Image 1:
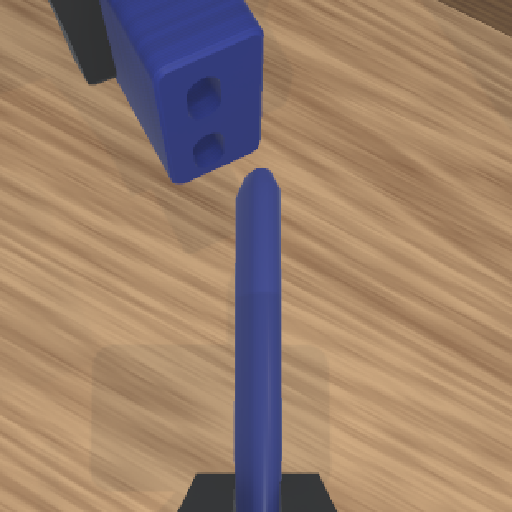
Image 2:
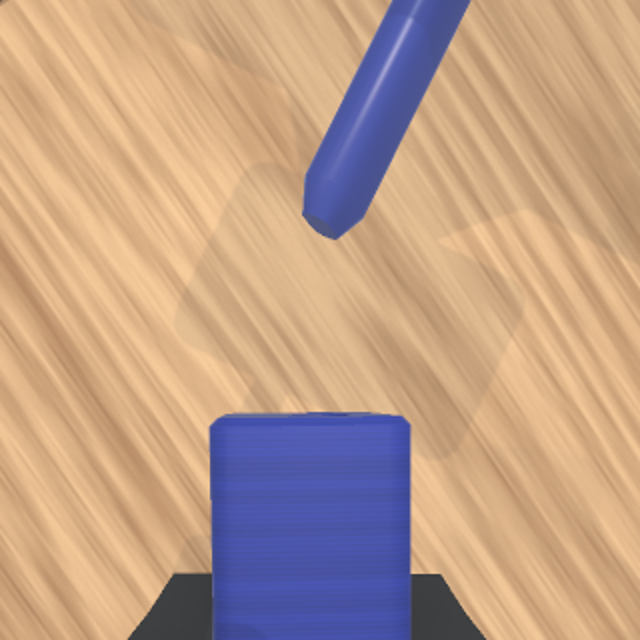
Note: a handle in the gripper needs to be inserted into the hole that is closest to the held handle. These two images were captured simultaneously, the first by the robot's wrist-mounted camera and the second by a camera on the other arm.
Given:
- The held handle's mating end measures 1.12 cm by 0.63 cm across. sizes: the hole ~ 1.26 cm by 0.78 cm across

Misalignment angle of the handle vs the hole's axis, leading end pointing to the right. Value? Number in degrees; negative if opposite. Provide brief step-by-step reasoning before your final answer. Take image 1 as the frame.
Leading end at (257, 176)
50 mm back along its center line: (257, 431)
If it were straight, that would be at (386, 398)
The difference has a component of 127.1 px to the left
At about 5.55 px/mm, that's 127.1 / 5.55 = 22.9 mm
Its back end leans asin(22.9 / 50) = 27° that way, so its leading end points to the right
Final answer: 27
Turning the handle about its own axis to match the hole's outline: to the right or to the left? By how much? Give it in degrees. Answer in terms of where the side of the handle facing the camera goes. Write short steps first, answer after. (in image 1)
Across its leading end, its midline runs from (249, 173) to (266, 178)
Matched to the hole, that would run from (247, 175) to (267, 176)
So it's rolled about 28° to the right
Final answer: 28 degrees left
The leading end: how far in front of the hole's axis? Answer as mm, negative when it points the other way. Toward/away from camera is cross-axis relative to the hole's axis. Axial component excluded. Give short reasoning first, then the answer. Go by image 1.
Image 1: leading end at (257, 176), hole at (204, 98)
Image 2: leading end at (320, 226), hole at (321, 415)
Let g be the gap along the axis, d the offset away from image 1's camera, and s the offset to the right in image 1
s ≈ 1.5 mm
In image 1 it looks 17.1 mm out along the axis: 0.84 g + 0.55 d = 17.1
In image 2 it looks 23.2 mm out along the axis: 1.0 g + 0.02 d - 0.01 s = 23.2
Solving: g = 23.3 mm, d = -4.5 mm
Final answer: 4.5
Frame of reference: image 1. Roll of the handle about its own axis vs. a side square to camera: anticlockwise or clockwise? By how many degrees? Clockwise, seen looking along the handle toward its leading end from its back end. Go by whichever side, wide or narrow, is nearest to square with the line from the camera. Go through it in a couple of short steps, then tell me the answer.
Across its leading end, its midline runs from (249, 173) to (266, 178)
Square to the camera, that would run from (247, 176) to (267, 175)
So it's rolled about 30° clockwise
Final answer: 30 degrees clockwise
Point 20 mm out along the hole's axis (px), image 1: (248, 175)
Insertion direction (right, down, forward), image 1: [-0.46, -0.86, 0.22]
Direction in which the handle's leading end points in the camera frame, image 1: [0.00, -0.98, 0.19]
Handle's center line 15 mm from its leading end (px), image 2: (374, 118)
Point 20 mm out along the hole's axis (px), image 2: (320, 259)
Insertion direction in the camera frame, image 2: [0.01, 1.00, 0.08]
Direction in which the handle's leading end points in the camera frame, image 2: [-0.44, 0.90, -0.01]
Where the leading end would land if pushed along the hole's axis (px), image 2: (322, 415)
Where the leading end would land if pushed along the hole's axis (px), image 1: (204, 83)
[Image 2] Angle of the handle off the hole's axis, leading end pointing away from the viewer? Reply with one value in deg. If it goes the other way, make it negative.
-6
